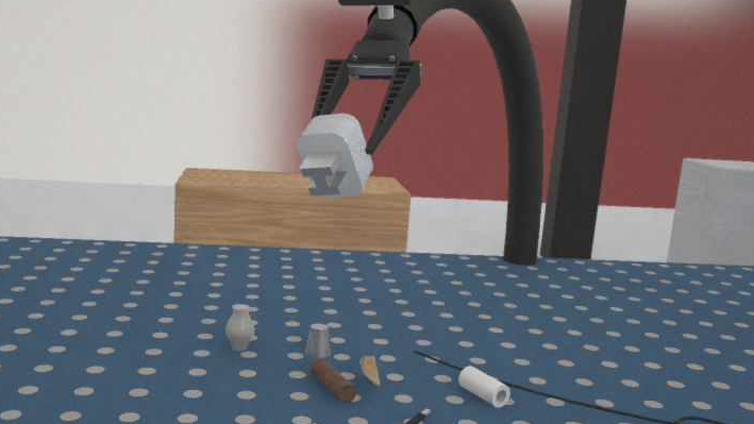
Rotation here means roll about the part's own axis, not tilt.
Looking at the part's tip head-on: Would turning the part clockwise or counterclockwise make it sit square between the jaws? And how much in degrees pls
12° clockwise
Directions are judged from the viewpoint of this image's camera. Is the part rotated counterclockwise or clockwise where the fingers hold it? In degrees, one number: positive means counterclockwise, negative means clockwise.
12
